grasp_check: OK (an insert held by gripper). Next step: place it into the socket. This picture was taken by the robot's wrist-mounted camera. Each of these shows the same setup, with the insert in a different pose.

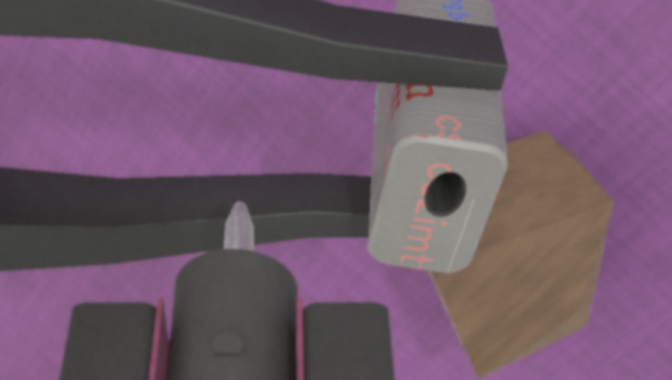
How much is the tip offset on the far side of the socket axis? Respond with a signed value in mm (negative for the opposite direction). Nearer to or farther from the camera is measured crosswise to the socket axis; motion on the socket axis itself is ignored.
1.2

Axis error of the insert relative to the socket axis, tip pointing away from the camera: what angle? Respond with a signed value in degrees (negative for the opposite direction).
-7
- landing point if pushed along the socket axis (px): (244, 186)
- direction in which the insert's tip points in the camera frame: [0.01, -0.82, 0.57]

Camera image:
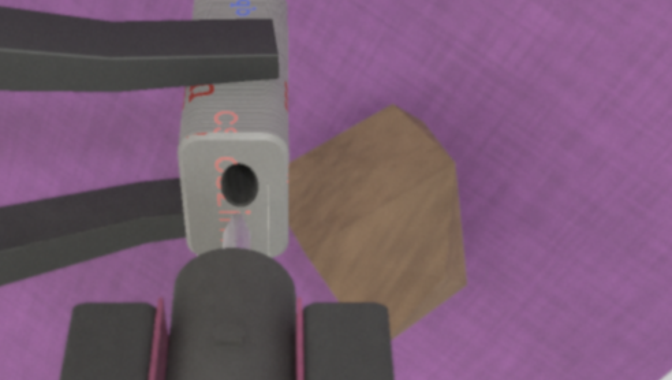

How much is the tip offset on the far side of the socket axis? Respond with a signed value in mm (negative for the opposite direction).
0.0

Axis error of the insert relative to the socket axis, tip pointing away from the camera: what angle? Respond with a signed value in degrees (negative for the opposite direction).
0
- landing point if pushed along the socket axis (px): (239, 185)
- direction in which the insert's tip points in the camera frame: [0.00, -0.75, 0.66]

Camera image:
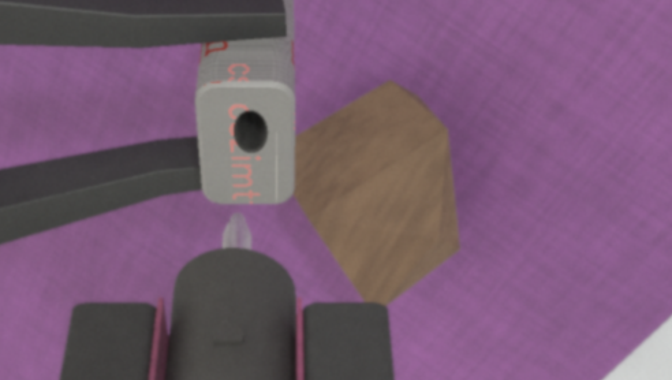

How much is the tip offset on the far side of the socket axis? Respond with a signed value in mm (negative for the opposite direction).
-4.2

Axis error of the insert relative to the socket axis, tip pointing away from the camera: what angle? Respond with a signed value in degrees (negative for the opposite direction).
-2
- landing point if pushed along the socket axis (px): (242, 112)
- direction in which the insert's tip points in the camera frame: [0.00, -0.75, 0.66]
